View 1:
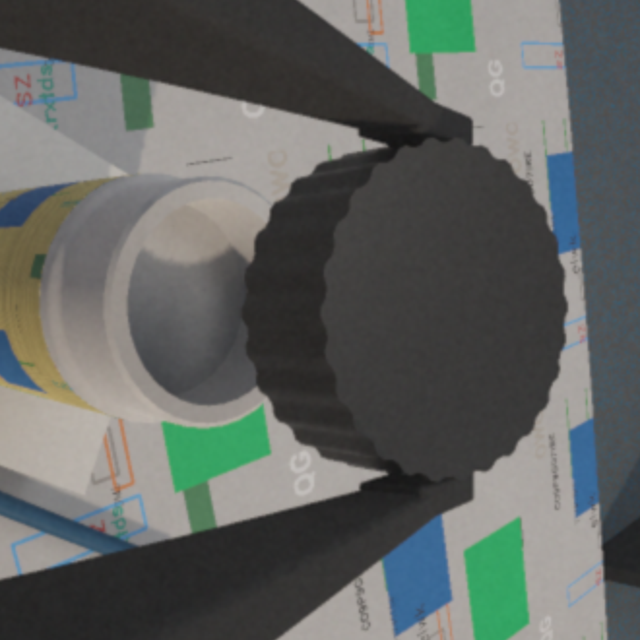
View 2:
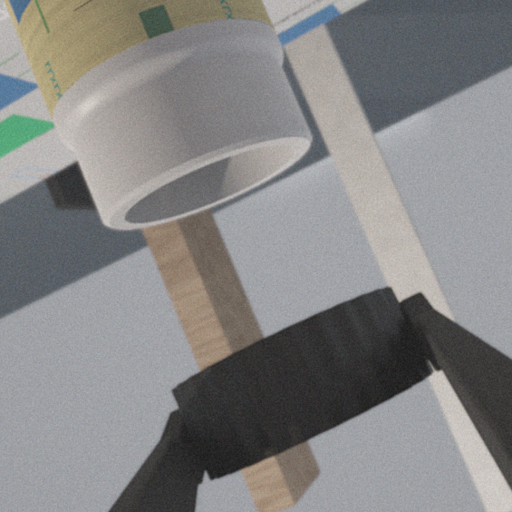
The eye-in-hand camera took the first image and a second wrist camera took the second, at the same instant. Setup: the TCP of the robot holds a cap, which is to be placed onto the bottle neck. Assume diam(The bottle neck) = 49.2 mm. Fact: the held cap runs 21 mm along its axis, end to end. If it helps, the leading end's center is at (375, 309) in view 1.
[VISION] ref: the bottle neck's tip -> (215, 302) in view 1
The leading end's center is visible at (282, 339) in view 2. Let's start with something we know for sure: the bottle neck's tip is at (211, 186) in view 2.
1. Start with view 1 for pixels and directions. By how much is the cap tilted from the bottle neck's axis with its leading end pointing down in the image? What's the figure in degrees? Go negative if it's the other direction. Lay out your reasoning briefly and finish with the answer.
Leading end at (375, 309)
20 mm back along its center line: (456, 309)
If it were straight, that would be at (464, 315)
The difference has a component of 5.7 px up in the image
At about 6.33 px/mm, that's 5.7 / 6.33 = 0.9 mm
Its rear end leans asin(0.9 / 20) = 3° that way, so its leading end points down in the image
=> 3

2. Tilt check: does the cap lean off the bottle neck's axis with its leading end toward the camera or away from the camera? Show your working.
If it were straight, the cap would be seen about 45° from end-on
It's seen about 40° from end-on
Its rear end leans 45 - 40 = 5° toward the camera, so its leading end points away from the camera
=> Away

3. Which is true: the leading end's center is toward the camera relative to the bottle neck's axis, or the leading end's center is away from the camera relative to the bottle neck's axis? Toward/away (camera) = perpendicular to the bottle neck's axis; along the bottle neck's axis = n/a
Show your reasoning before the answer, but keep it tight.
View 1: leading end at (375, 309), bottle neck at (215, 302)
View 2: leading end at (282, 339), bottle neck at (211, 186)
Let g be the gap along the axis, d the offset away from view 1's camera, and s the offset downward in view 1
s ≈ -0.7 mm
In view 1 it looks 27.4 mm out along the axis: 0.58 g + 0.81 d = 27.4
In view 2 it looks 37.8 mm out along the axis: 0.98 g + 0.2 d + 0.02 s = 37.8
Solving: g = 37.1 mm, d = 7.3 mm
=> Away

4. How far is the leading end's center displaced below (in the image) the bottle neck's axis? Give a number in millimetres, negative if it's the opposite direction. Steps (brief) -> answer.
Leading end at (375, 309), bottle neck at (215, 302)
Gap along the axis ≈ 37.2 mm
Pushed straight on, it lands at (244, 300)
Its miss has a component of 3.5 px up in the image
Scale that way ≈ 5.09 px/mm
Offset = 3.5 / 5.09 = 0.7 mm
=> -0.7

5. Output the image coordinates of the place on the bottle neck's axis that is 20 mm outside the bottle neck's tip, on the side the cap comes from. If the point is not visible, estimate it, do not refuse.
(279, 307)

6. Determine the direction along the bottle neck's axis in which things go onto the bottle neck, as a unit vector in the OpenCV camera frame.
[-0.79, -0.06, 0.61]

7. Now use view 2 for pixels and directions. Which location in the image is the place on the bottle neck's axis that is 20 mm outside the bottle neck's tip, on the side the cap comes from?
(246, 269)

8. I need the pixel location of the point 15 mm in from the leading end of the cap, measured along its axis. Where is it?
(311, 401)

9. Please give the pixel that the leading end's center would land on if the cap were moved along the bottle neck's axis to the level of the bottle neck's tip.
(219, 189)

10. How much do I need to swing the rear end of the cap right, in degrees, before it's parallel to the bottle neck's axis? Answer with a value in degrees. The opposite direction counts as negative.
-2

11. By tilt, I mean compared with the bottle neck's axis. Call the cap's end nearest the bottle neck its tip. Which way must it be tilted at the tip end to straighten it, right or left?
right

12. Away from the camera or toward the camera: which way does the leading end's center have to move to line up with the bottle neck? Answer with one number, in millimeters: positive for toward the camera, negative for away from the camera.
7.0

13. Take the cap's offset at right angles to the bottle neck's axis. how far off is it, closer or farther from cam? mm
farther, 7.0 mm
